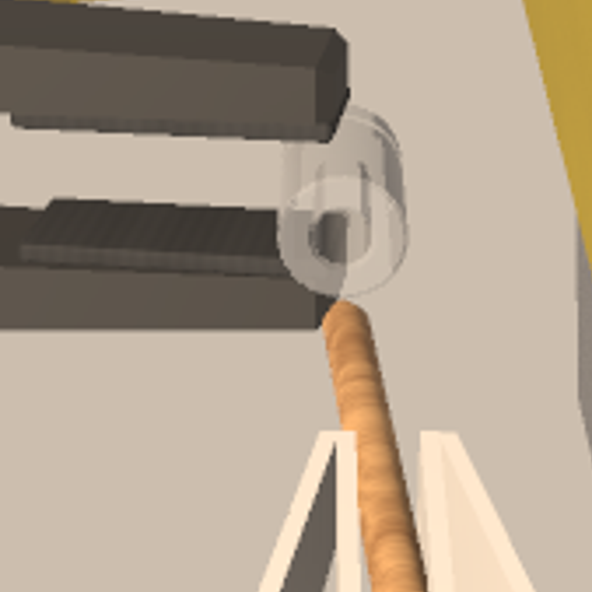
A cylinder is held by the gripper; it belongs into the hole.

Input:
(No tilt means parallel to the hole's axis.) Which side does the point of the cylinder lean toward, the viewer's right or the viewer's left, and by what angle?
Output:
The viewer's left, 5.7°
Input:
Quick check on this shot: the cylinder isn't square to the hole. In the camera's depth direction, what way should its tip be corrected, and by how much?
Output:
Away from the camera, 8.0°
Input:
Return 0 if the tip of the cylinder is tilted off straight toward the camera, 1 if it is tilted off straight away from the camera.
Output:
0
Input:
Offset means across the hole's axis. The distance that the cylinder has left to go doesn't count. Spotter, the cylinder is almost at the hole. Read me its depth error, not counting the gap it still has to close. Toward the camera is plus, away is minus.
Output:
-4 mm
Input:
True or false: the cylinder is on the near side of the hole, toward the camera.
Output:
False
